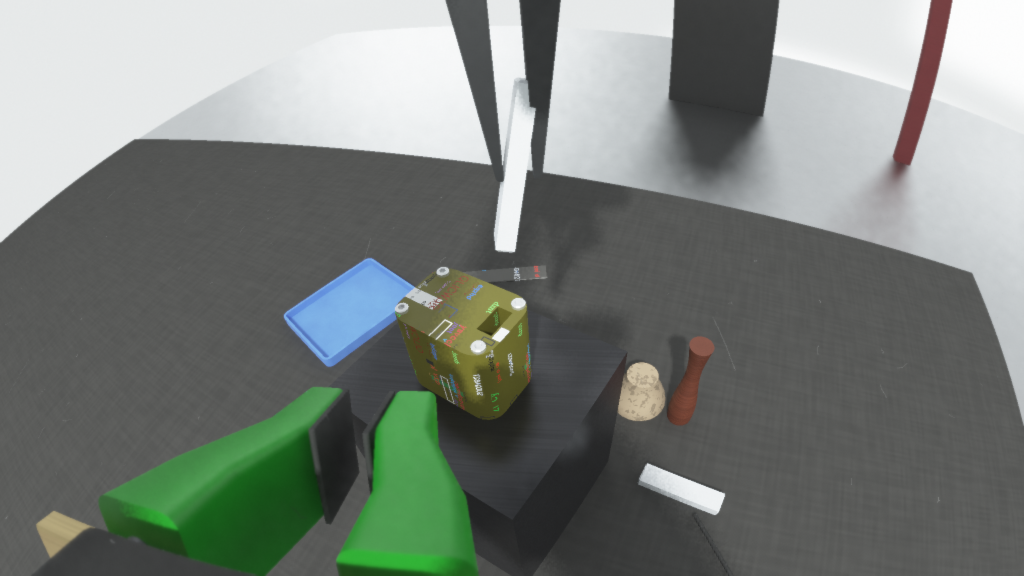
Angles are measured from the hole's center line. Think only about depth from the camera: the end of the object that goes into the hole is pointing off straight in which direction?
Toward the camera

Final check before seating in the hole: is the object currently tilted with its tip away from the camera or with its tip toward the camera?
It is tilted with its tip 13° toward the camera.

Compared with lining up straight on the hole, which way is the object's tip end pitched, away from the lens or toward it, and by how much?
Toward the lens, 13°

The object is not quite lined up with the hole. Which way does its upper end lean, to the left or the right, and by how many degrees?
To the right, 13°

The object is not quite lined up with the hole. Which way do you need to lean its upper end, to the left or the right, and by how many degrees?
To the left, 13°

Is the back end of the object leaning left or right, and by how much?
Right, 13°

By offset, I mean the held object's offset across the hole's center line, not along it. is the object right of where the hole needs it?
yes

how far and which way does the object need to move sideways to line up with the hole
7.3 mm left

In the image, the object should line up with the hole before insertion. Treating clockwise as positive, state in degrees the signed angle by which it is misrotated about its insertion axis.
-38°

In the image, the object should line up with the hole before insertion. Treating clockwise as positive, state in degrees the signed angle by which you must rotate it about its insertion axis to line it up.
+38°

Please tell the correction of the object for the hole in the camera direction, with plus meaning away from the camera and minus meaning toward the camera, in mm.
-2.3 mm
